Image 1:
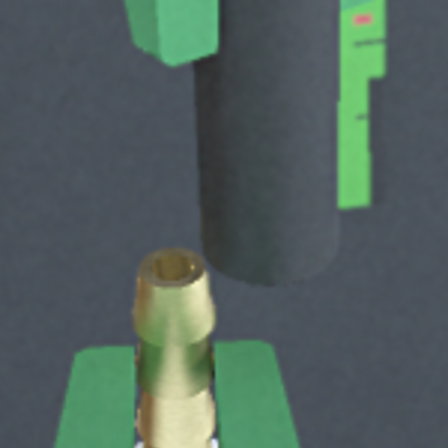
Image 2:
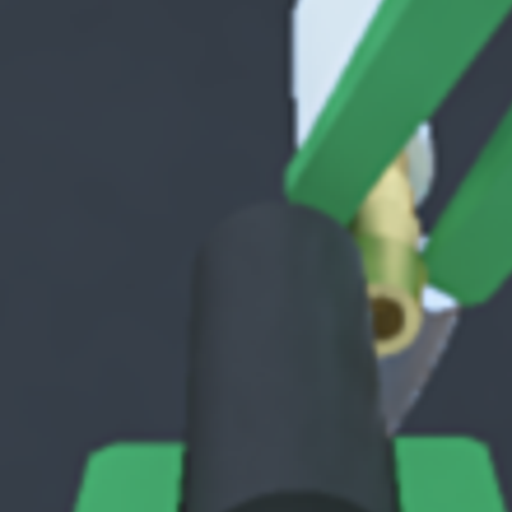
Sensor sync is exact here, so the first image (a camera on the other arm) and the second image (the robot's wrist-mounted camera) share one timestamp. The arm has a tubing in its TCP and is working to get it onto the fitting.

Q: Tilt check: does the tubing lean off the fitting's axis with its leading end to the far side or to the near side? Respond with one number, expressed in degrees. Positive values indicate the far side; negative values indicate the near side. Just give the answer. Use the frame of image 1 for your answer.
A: 0.5
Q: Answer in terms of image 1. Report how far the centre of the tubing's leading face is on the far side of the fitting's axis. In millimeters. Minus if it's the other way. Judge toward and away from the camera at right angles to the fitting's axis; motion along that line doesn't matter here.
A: 0
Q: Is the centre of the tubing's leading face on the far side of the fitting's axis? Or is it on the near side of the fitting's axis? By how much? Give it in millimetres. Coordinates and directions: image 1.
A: 0 mm
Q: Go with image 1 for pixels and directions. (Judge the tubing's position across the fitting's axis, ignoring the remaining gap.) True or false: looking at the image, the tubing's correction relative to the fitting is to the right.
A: False
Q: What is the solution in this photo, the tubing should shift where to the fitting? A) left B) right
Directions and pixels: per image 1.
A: A
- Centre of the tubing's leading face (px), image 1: (269, 243)
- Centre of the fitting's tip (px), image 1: (172, 267)
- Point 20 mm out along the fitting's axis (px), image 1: (168, 100)
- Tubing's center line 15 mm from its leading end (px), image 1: (267, 119)
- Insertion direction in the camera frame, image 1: [0.00, 0.93, 0.37]
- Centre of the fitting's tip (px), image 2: (380, 319)
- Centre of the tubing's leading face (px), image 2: (278, 278)
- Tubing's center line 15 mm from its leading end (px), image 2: (283, 381)
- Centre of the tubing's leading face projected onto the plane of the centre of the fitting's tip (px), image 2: (278, 262)
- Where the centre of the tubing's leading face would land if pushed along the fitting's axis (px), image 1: (269, 264)
